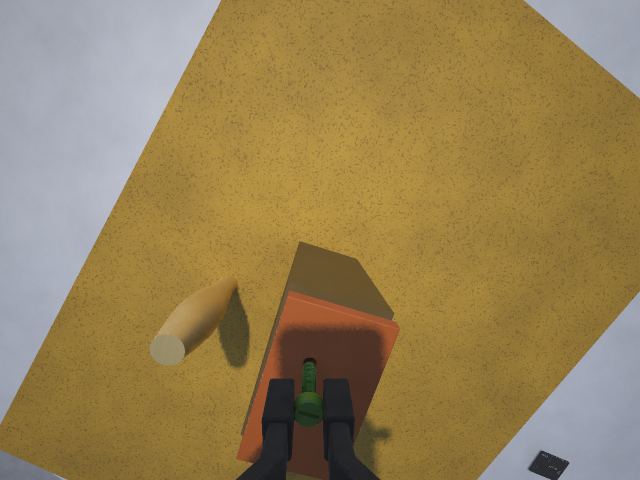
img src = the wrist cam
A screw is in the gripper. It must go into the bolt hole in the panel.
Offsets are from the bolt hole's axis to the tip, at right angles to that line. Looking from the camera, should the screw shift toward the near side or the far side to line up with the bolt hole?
Far side
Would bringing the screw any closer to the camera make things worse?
Yes
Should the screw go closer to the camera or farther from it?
Farther
